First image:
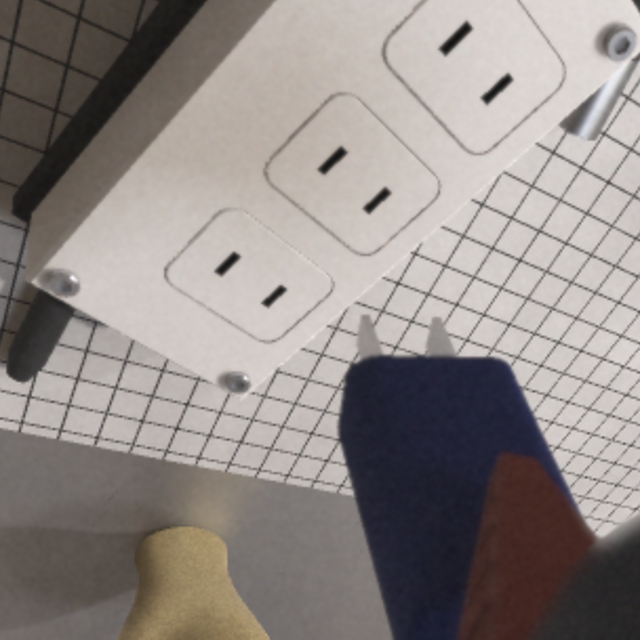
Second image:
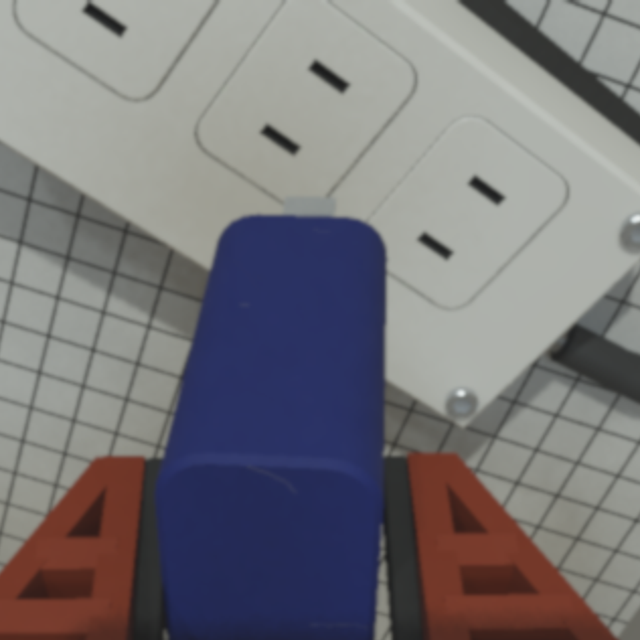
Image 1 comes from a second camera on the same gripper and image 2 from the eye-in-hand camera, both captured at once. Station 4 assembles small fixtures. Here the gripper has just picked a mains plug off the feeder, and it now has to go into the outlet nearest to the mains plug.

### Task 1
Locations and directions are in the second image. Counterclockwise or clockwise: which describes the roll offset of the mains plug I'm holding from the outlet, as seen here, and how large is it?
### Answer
Counterclockwise, 36°.

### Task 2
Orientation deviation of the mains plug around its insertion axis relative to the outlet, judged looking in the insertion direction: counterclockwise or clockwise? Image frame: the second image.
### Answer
counterclockwise

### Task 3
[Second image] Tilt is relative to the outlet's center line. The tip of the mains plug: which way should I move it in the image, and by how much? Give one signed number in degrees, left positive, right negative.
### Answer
4°

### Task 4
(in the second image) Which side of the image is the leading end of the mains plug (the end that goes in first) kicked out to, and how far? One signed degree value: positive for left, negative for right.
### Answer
-4°

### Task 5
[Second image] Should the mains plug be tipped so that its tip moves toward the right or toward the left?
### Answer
Its tip should move toward the left.

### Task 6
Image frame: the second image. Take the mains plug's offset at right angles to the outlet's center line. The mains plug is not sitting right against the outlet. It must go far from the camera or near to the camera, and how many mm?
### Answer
Far from the camera, by 1.2 mm.

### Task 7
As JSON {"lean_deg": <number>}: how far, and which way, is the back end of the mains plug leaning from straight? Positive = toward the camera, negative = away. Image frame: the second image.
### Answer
{"lean_deg": 3}

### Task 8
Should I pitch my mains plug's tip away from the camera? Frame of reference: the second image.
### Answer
No.

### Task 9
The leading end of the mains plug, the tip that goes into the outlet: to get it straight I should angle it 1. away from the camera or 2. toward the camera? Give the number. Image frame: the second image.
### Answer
2
